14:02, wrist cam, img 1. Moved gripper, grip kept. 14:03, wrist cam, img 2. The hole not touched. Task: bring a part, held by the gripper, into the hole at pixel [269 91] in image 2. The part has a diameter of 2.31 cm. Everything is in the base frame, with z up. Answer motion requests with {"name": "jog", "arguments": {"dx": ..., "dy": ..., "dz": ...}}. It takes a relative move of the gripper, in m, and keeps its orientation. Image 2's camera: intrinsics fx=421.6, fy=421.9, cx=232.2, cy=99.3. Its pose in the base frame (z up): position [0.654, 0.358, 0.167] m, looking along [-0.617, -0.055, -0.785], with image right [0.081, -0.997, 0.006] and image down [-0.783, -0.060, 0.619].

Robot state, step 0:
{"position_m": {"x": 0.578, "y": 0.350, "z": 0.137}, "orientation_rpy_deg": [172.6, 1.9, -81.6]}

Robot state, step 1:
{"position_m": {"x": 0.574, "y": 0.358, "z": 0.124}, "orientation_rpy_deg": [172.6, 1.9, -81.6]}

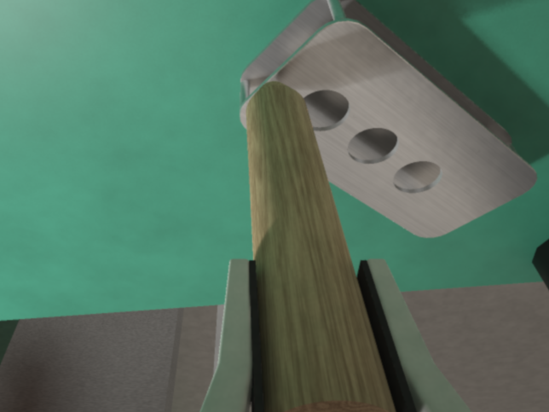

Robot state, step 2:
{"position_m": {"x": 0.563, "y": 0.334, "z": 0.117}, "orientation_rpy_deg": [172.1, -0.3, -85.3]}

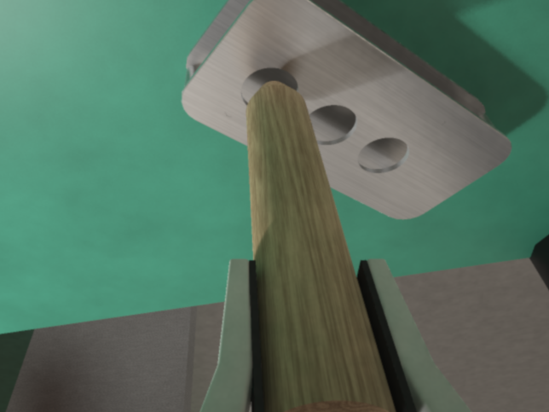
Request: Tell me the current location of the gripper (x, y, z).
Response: {"x": 0.563, "y": 0.334, "z": 0.117}

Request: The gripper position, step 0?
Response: {"x": 0.578, "y": 0.350, "z": 0.137}

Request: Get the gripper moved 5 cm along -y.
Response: {"name": "jog", "arguments": {"dx": 0.000, "dy": -0.050, "dz": 0.000}}

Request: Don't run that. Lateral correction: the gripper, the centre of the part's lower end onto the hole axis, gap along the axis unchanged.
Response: {"name": "jog", "arguments": {"dx": 0.000, "dy": 0.001, "dz": 0.000}}
